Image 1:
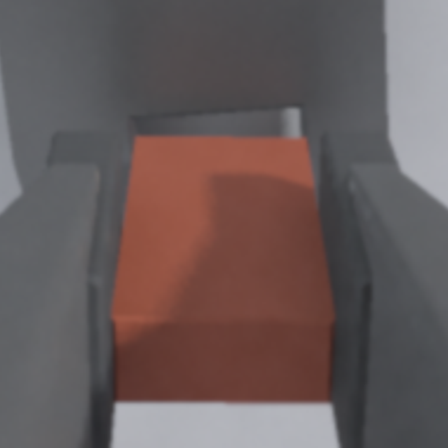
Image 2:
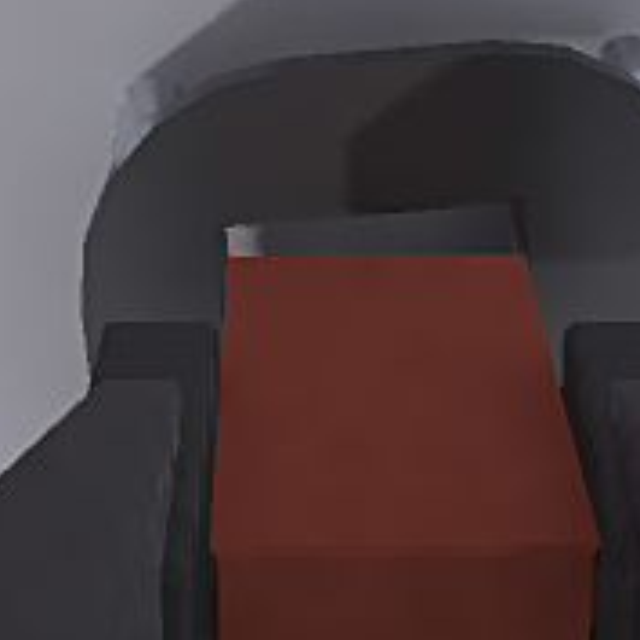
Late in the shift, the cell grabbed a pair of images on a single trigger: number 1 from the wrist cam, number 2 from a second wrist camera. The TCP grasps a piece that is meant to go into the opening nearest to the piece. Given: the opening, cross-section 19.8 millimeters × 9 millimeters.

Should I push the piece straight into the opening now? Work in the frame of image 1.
Not yet. Twist the piece 5° counterclockwise, as seen from its back end. Then push it straight in.
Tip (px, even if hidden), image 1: (220, 171)
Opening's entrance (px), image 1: (219, 151)
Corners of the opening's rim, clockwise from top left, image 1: (133, 122), (299, 110), (303, 180), (140, 192)
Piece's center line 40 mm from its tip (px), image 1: (222, 332)
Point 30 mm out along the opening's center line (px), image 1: (220, 256)
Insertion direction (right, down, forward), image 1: [0.02, -0.41, 0.91]
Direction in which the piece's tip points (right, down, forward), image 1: [0.02, -0.41, 0.91]
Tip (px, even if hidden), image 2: (375, 315)
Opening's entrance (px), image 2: (373, 281)
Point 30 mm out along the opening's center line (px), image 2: (390, 452)
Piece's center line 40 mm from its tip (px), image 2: (400, 577)
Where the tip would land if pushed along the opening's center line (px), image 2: (372, 282)
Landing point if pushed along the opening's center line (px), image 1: (220, 151)
